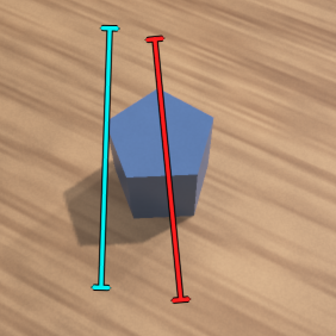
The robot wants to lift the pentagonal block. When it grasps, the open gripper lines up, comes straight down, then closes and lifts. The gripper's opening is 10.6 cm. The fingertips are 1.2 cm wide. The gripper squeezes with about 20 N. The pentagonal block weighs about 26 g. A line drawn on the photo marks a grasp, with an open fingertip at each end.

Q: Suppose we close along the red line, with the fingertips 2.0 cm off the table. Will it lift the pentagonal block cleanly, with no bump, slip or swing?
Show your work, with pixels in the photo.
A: Open fingertips: (154, 39) and (180, 299)
Way in: clear.
The fingers overlap it by 1.3 cm from their tips.
Width at the pads: 3.4 cm
Once gripped, the pads press on it head-on.
Weight: about 26 g
Center of mass: (161, 159), 0.2 cm horizontally from the middle of where it's gripped
The pads can hold that.
Answer: Yes.
